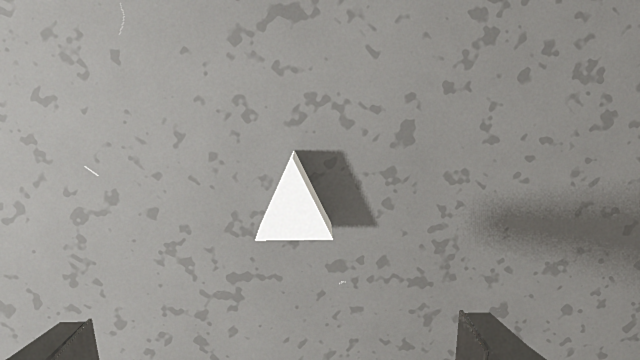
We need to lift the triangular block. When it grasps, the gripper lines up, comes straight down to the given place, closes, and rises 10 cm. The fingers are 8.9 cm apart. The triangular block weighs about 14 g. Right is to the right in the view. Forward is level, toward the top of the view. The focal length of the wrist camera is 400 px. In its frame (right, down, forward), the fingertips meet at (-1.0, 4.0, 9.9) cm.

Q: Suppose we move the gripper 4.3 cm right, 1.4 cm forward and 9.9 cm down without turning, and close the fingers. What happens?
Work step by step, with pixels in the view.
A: Open fingertips: (292, 183) and (477, 180)
Their height above the table: 1.3 cm
Way in: a finger hits the triangular block at (289, 171).
Answer: A finger hits the triangular block on the way in.

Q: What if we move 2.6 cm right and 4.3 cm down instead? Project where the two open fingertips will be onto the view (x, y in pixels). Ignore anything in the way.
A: (237, 264) and (488, 259)

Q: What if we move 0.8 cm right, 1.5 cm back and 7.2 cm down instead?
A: (207, 265) and (413, 261)

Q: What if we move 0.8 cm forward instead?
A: (92, 317) and (459, 308)

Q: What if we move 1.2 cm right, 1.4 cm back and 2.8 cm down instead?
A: (187, 327) and (460, 320)

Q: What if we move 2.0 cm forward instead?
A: (85, 271) and (464, 263)
